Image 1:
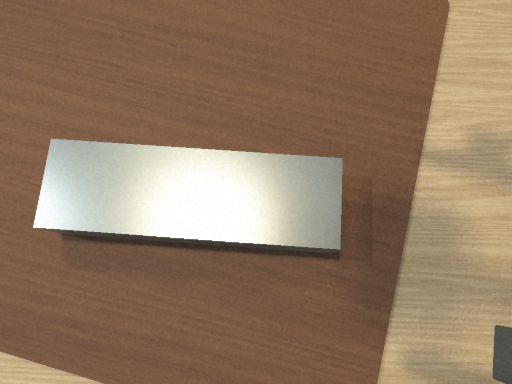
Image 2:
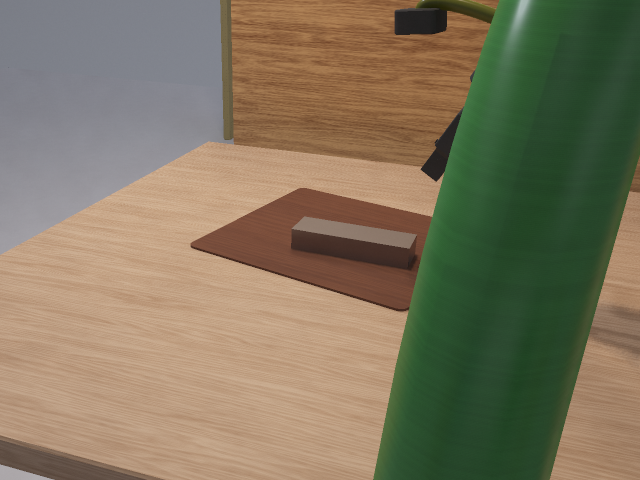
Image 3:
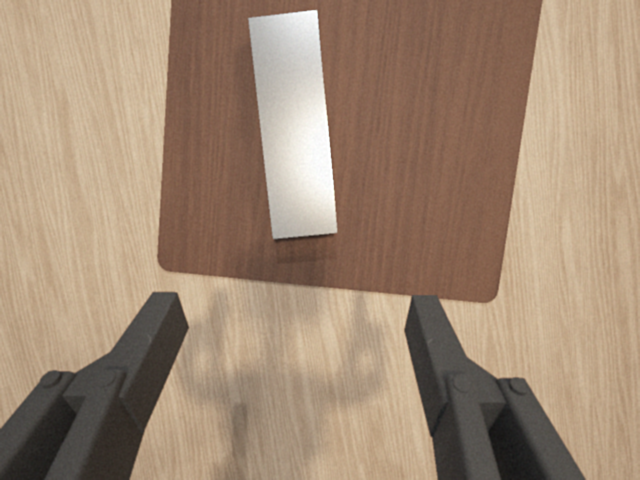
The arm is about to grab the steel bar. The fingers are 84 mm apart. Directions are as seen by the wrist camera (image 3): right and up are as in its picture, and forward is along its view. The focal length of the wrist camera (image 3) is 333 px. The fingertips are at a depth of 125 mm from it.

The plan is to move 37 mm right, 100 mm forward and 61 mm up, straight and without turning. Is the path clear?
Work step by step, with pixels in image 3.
Path of the gripper's tip: [295, 312] to [361, 189]
Height above the table: 118 mm to 12 mm
After 104 mm, a finger hits the steel bar at [275, 214].
Answer: No.

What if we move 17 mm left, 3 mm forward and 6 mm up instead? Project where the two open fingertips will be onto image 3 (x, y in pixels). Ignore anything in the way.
[143, 292] and [361, 295]

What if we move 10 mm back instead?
[172, 316] and [414, 320]

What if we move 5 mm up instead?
[183, 297] and [407, 300]

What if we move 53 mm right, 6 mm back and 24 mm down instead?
[324, 381] and [559, 384]

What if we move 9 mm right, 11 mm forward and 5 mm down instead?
[217, 318] and [423, 321]

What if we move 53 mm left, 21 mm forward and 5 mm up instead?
[82, 289] and [273, 291]

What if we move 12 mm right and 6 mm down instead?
[216, 326] and [440, 329]
